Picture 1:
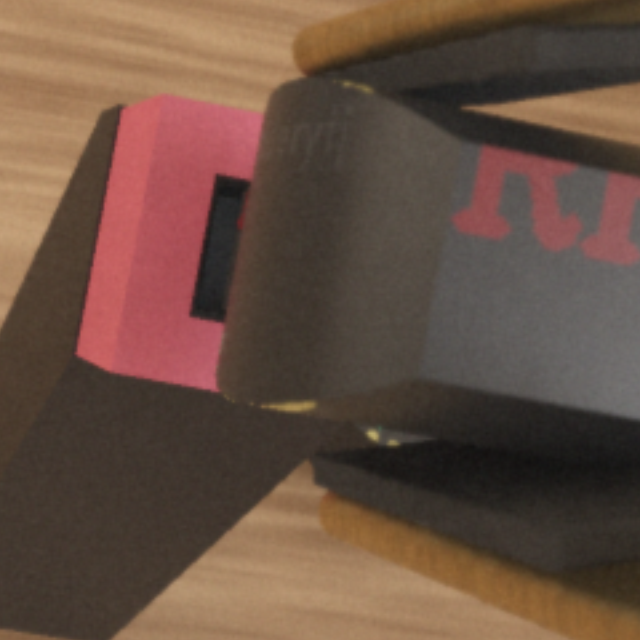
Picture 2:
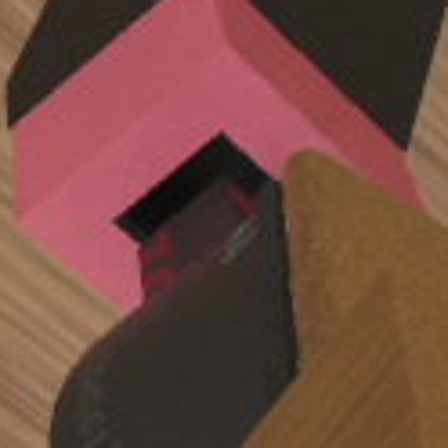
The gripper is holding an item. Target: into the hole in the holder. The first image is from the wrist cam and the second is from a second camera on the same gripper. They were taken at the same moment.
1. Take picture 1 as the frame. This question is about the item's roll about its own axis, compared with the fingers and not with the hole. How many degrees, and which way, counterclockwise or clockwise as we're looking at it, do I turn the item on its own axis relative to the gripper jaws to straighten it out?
14 degrees counterclockwise
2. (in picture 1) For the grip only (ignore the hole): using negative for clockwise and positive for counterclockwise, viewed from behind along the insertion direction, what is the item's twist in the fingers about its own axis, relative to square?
-14°
